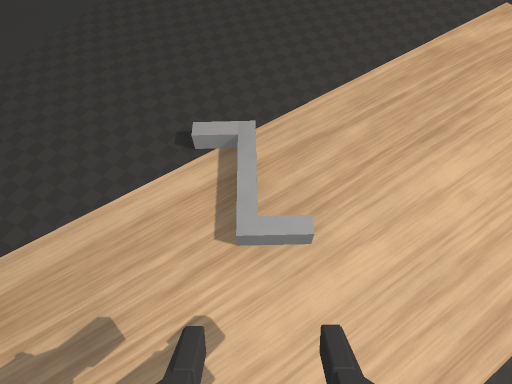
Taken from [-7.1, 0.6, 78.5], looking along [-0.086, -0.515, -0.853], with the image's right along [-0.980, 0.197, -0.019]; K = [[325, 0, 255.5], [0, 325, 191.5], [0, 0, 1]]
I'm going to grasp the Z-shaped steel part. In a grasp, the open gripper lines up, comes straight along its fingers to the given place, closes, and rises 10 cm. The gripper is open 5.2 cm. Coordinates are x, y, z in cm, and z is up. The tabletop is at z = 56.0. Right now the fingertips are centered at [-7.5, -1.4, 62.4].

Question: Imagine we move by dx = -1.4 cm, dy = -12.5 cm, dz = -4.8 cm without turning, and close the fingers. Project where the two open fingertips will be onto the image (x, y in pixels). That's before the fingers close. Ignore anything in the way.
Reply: [213, 174] and [279, 172]

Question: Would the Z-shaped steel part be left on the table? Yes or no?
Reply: No

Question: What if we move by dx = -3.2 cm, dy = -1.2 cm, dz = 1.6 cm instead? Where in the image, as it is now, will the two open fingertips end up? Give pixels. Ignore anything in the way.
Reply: [269, 291] and [388, 289]

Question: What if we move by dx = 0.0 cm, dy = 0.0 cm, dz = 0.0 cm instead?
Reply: [205, 340] and [320, 338]

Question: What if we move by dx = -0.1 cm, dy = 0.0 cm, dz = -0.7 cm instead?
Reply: [208, 341] and [319, 340]

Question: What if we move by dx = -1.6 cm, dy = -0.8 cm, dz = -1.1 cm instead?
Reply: [238, 318] and [342, 317]
